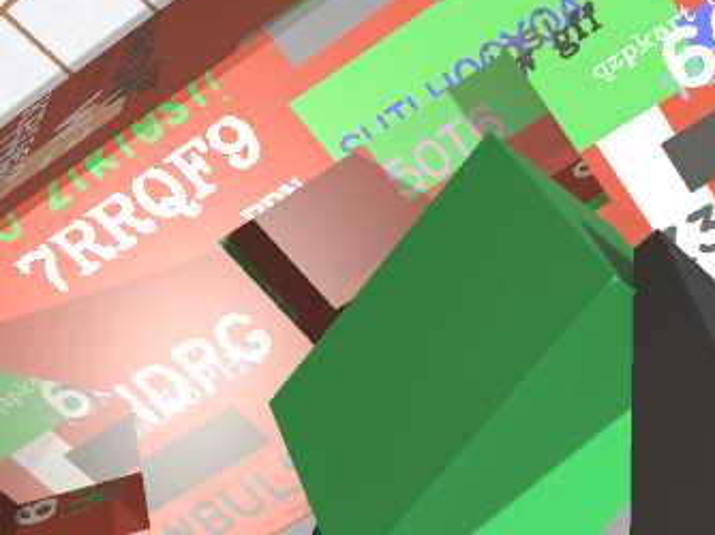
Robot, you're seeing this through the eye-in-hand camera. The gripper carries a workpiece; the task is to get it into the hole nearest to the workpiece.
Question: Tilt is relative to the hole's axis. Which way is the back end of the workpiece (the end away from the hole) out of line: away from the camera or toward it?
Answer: Toward it
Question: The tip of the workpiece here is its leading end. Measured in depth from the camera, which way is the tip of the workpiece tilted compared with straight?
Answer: Away from the camera
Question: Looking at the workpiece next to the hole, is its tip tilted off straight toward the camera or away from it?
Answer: Its tip is tilted off away from the camera.
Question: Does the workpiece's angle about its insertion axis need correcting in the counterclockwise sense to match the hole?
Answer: No.
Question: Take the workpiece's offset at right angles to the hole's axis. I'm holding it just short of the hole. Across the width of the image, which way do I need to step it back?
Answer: To the left.
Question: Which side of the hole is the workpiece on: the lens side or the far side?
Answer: the far side
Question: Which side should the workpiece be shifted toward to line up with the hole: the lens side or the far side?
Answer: the lens side
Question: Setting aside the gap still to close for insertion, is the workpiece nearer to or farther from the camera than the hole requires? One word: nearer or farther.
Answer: farther
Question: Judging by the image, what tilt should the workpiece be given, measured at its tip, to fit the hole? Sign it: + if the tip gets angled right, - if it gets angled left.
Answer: 15°
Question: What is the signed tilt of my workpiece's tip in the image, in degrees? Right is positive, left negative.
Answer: -15°
